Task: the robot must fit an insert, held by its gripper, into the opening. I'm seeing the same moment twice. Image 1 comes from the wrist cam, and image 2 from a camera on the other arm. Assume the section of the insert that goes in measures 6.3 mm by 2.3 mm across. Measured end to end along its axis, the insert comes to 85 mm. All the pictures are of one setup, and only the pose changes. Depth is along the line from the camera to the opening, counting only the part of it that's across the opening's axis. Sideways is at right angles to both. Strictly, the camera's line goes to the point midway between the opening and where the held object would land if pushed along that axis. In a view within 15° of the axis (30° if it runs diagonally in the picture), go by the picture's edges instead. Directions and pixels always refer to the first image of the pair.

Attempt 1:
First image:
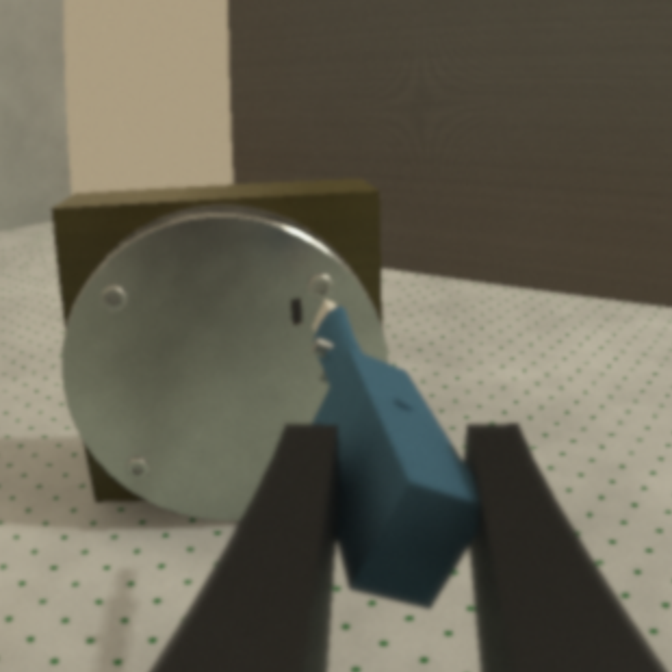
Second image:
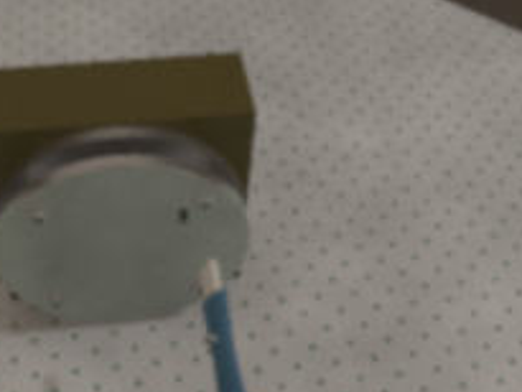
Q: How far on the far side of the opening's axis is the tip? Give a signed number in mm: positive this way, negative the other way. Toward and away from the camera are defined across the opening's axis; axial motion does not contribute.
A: -5.7

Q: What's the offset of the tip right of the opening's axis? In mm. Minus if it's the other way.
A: 5.6

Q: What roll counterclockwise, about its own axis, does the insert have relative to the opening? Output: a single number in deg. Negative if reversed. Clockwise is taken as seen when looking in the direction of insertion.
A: -27

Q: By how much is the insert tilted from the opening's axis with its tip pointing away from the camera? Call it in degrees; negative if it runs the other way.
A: 0

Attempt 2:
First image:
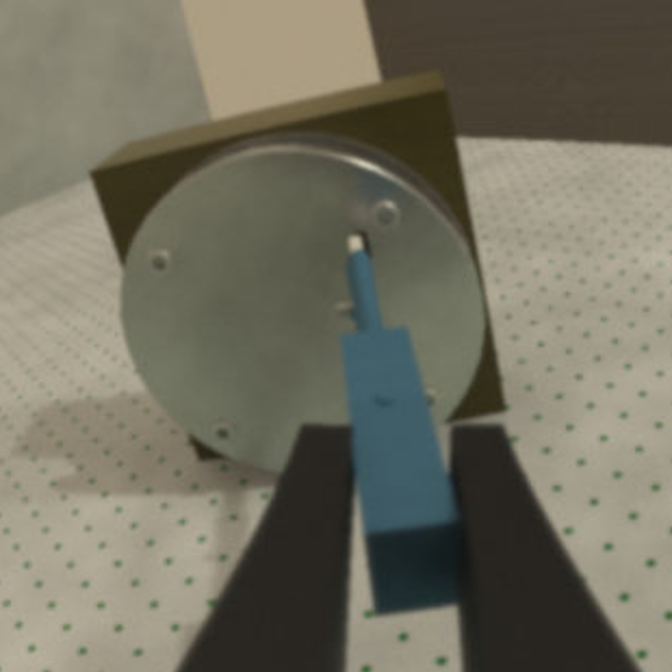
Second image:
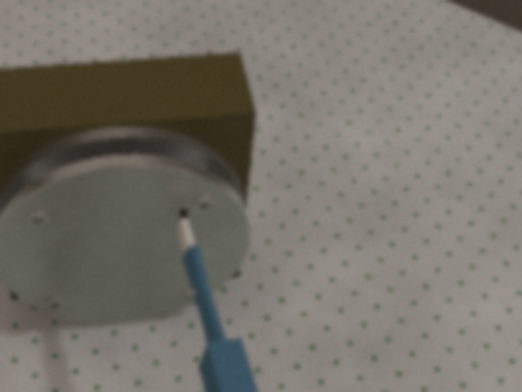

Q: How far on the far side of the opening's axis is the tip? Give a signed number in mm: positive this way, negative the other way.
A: -1.1

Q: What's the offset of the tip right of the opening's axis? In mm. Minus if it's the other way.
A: -1.4

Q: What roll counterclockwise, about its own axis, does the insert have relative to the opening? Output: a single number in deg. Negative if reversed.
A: -8

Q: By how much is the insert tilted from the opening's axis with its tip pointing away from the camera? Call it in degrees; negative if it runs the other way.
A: -1

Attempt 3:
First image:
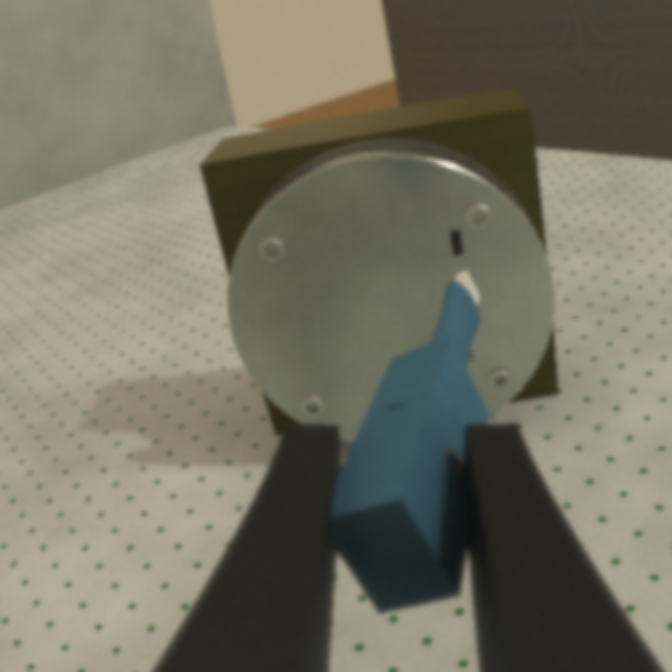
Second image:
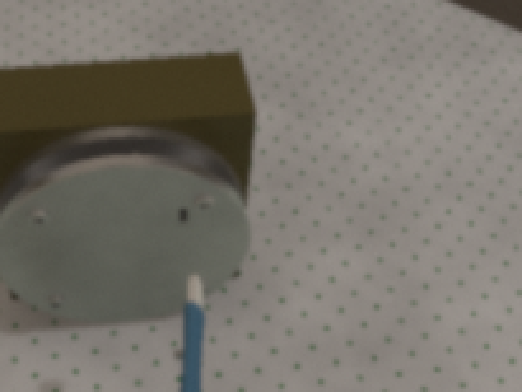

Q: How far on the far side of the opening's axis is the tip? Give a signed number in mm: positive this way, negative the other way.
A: -1.2

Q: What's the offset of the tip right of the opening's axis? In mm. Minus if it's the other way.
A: 0.5

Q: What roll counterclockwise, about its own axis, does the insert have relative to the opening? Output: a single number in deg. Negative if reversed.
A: 18

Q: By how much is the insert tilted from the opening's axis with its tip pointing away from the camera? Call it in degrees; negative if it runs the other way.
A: 7

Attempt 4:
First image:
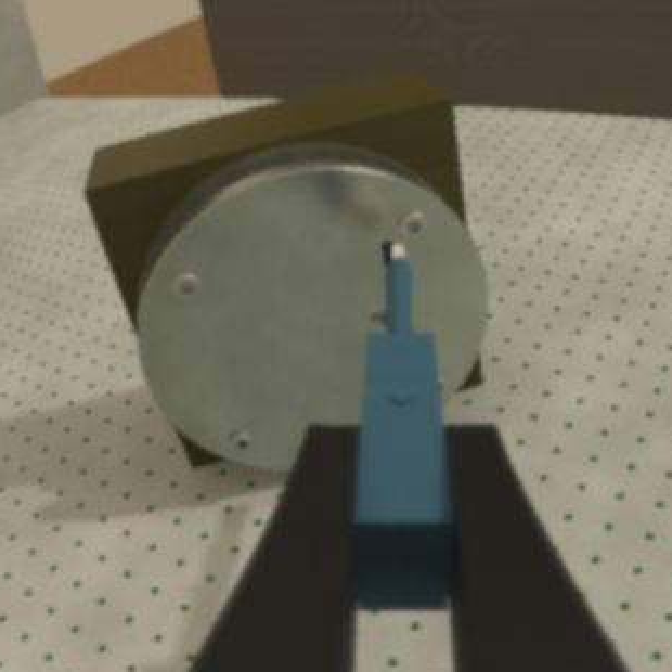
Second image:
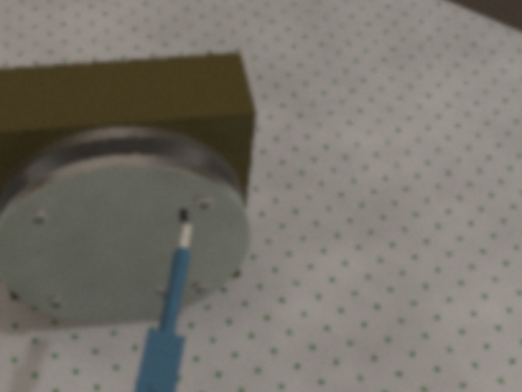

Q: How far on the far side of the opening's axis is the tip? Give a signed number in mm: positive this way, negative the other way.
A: -4.5

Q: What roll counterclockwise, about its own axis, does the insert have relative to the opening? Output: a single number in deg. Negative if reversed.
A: -9

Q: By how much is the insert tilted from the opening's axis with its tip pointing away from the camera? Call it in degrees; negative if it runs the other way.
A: 13
